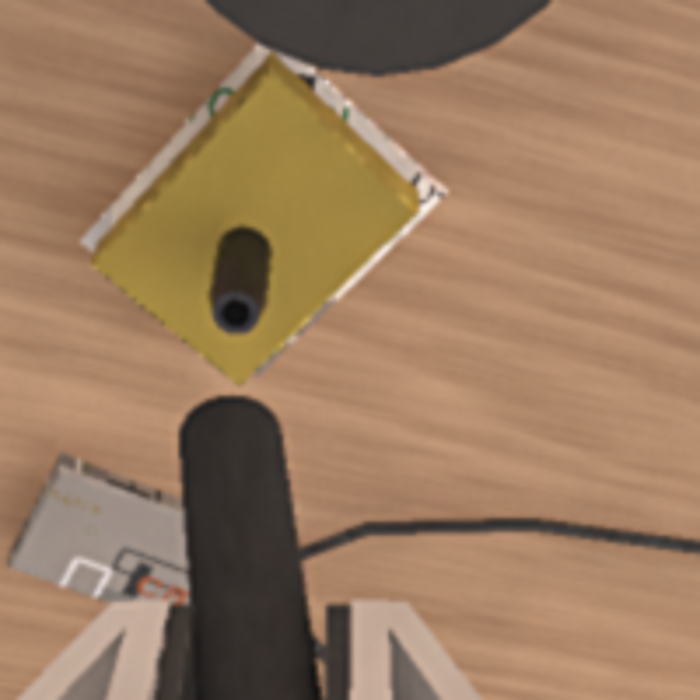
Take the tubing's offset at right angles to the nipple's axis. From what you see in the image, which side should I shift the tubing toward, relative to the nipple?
The left
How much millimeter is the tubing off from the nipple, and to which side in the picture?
1.1 mm to the right
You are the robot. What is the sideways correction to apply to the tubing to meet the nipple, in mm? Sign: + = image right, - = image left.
-1.1 mm
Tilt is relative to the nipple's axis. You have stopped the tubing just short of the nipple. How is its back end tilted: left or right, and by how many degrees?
Right, 8°
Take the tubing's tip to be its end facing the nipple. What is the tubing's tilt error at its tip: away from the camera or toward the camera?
The tip is off by 5° toward the camera.
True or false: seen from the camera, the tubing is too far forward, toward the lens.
False
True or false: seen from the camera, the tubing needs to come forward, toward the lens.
True
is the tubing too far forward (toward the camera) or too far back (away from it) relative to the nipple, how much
too far back, 1.1 mm
